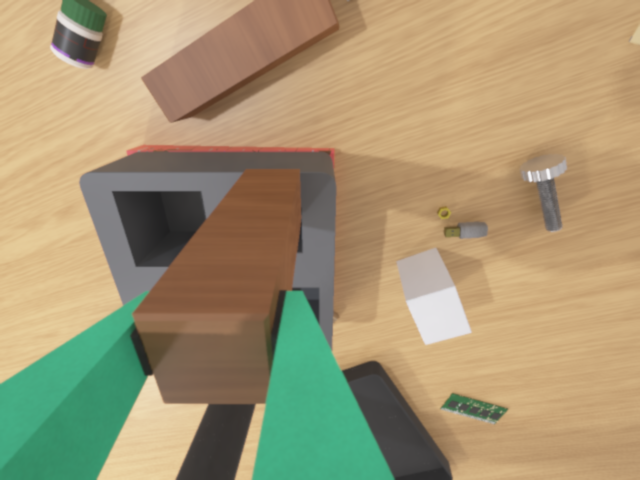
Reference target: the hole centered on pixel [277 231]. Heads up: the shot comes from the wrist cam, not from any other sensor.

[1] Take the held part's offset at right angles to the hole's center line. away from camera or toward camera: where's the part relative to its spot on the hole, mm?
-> toward camera, 26 mm
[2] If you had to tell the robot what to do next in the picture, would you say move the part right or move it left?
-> I'd say move it right.
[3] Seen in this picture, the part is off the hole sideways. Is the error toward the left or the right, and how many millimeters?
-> Toward the left, 9 mm
